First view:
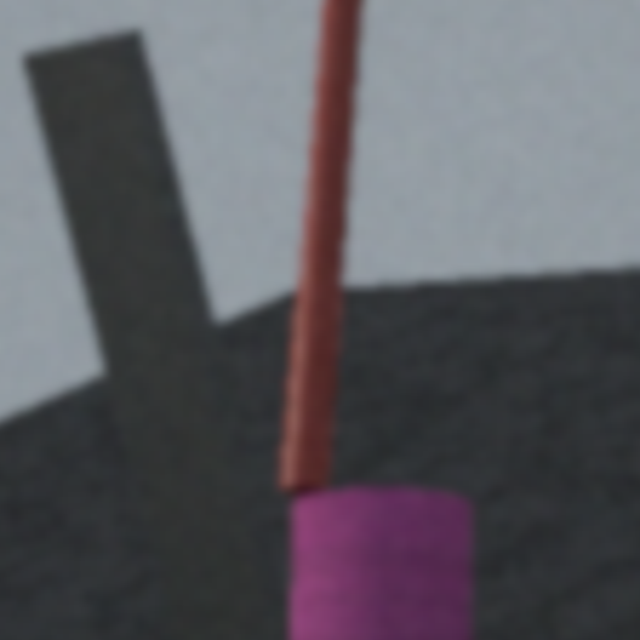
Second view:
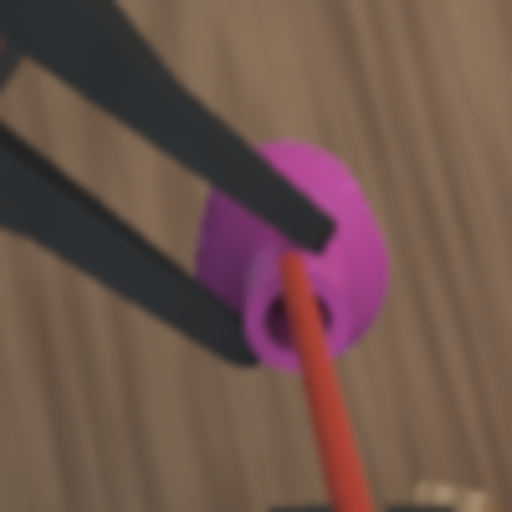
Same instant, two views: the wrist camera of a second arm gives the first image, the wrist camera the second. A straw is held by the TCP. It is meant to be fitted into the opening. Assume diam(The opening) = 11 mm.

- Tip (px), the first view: [304, 490]
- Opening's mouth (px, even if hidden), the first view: [382, 505]
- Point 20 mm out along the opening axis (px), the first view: [381, 304]
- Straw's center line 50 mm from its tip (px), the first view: [341, 22]
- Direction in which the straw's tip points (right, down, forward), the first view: [-0.06, 0.91, -0.40]
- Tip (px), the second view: [291, 266]
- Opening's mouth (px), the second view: [298, 321]
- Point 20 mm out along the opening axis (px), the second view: [302, 351]
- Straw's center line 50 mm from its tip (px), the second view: [317, 374]
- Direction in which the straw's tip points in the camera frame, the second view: [-0.08, -0.21, 0.97]
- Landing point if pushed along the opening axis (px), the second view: [291, 266]
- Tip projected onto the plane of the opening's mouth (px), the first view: [304, 494]
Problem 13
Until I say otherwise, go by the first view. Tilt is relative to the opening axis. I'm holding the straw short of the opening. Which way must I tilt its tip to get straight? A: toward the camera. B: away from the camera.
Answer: B
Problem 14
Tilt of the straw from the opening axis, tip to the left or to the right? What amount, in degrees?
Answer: Left, 4 degrees
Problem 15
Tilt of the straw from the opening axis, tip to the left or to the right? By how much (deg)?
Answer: Left, 4 degrees
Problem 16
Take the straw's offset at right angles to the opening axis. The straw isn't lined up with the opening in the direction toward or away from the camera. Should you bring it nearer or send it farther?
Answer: Farther
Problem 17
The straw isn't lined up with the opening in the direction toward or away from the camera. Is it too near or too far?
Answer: Too near
